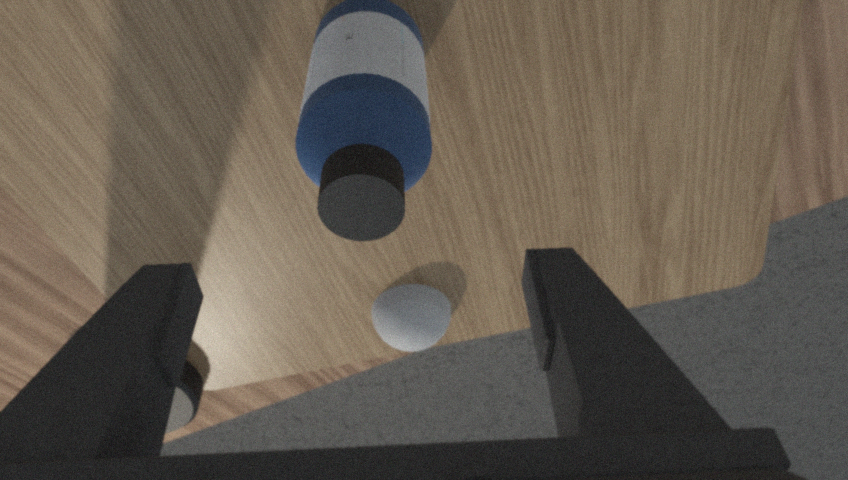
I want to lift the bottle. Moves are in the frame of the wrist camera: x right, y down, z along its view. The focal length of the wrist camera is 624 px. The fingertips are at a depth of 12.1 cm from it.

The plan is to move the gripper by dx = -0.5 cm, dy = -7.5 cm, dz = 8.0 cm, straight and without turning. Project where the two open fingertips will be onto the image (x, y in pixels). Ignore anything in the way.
(273, 28) and (469, 22)

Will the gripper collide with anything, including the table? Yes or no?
No

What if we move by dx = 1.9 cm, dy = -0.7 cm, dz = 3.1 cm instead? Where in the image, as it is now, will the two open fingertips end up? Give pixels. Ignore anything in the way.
(323, 241) and (582, 231)

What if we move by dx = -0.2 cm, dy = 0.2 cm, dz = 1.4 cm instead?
(214, 283) and (504, 271)

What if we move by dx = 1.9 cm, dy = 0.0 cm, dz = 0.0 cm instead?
(296, 278) and (620, 265)

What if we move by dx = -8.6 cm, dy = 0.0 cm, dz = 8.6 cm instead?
(31, 262) and (223, 254)

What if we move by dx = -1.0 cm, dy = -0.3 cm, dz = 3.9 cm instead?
(214, 258) and (461, 248)

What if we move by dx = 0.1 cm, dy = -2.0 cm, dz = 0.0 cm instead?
(205, 175) and (530, 163)
